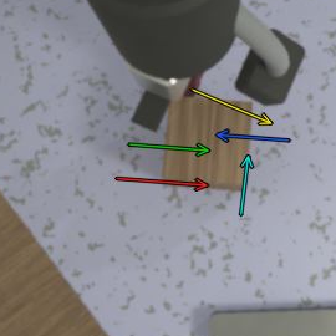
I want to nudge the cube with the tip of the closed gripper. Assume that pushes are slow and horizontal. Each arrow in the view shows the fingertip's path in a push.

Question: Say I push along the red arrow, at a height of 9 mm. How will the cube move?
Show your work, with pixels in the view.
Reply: The push goes from (116, 178) to (206, 185).
In the view, it goes mostly right.
The center of mass is at (209, 147). Projected to the push's height, it's at (210, 151).
The push's line passes below the center of mass.
Pushing right, below the center of mass, turns it counterclockwise.
Answer: It slides, and turns counterclockwise by about 40° (seen from above).
